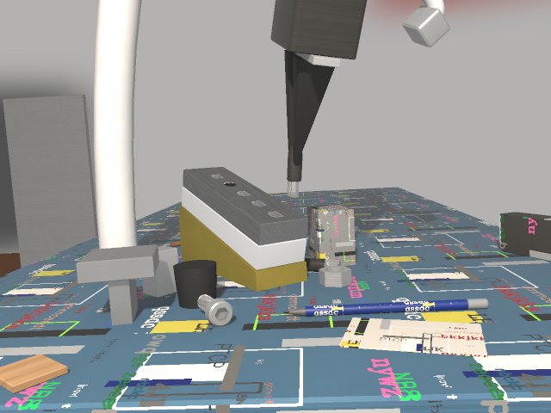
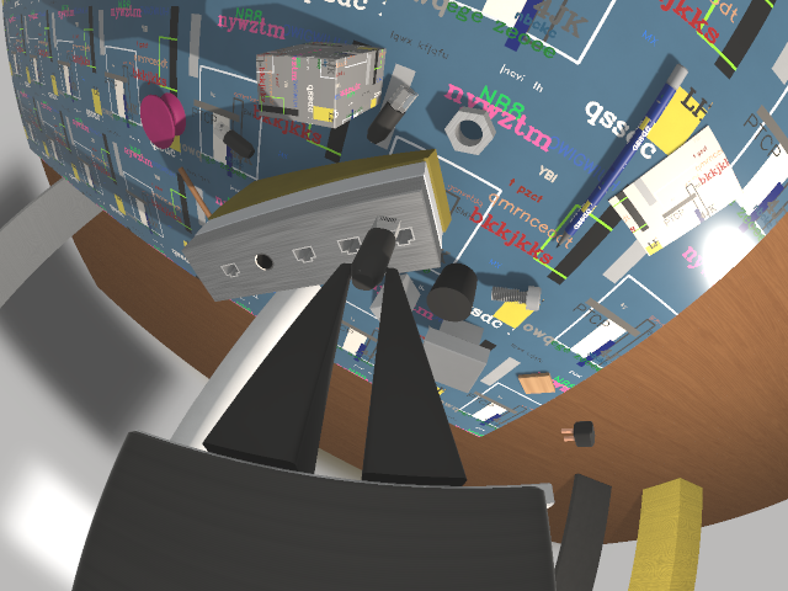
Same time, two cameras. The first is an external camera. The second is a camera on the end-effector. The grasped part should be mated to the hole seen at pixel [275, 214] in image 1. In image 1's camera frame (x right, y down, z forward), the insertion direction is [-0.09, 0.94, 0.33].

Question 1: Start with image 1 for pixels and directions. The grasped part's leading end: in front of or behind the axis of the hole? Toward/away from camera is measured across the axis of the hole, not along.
behind
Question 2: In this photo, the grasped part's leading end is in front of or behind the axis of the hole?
behind
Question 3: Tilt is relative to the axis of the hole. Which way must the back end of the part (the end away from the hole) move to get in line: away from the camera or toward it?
Toward it
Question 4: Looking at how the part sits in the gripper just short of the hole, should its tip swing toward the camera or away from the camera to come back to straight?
Its tip should swing 4° away from the camera.
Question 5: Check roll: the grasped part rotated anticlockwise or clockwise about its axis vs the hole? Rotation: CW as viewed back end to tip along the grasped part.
clockwise
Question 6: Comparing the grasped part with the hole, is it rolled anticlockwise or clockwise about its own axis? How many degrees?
clockwise, 21°
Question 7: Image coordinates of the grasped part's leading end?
[293, 196]
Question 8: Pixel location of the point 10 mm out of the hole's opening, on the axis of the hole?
[276, 204]
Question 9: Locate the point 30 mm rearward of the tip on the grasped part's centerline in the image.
[294, 164]
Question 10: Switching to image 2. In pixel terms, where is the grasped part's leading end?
[388, 222]
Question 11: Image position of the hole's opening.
[401, 235]
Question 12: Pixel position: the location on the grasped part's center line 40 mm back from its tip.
[366, 273]
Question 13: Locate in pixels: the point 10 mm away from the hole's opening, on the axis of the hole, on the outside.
[399, 245]
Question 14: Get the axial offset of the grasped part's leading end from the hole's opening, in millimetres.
16.1 mm
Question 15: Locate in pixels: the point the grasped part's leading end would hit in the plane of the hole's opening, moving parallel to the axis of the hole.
[392, 208]
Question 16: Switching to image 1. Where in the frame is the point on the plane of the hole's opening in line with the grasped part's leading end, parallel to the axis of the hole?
[291, 212]
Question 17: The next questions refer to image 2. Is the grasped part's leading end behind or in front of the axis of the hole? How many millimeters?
in front, 15.6 mm
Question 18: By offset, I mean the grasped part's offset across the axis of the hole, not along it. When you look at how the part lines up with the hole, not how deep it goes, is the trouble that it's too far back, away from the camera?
No
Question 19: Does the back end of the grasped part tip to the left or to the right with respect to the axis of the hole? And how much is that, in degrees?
left, 5°
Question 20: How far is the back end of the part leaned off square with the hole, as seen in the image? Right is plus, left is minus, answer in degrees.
-5°
